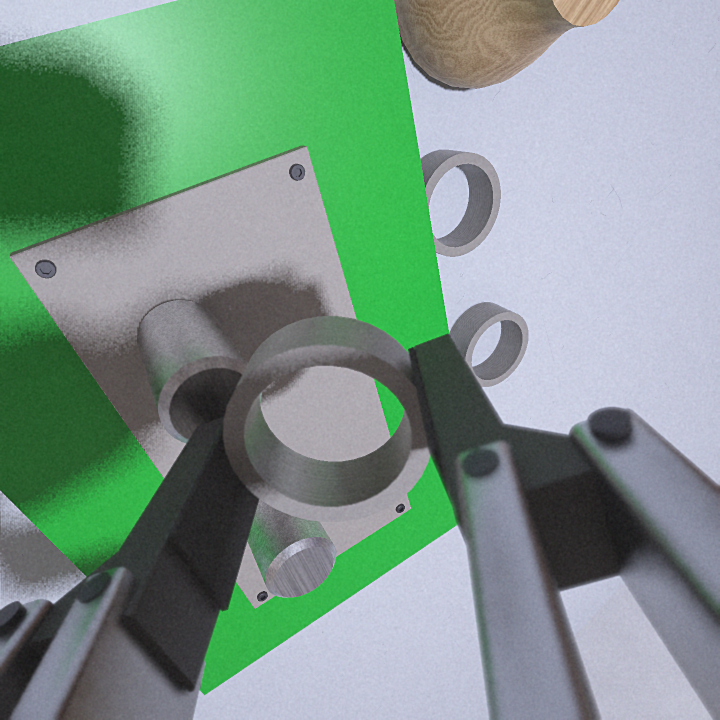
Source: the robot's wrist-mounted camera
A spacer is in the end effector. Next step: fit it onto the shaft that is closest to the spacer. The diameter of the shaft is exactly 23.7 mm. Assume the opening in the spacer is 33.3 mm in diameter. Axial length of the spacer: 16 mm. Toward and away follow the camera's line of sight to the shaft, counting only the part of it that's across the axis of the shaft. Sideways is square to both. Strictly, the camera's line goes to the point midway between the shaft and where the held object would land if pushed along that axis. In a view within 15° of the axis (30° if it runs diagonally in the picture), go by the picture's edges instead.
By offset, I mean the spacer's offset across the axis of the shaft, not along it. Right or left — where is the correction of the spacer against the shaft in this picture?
Left

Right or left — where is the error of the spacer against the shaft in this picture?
Right

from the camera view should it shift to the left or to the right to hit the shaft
to the left

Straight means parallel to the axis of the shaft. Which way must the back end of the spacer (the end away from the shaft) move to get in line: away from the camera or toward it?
Away from the camera

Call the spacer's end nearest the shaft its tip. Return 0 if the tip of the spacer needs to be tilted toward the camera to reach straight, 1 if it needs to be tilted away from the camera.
0

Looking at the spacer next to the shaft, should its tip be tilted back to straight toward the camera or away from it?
Its tip should be tilted back toward the camera.

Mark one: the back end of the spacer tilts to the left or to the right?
left

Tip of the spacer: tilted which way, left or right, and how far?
24° to the right
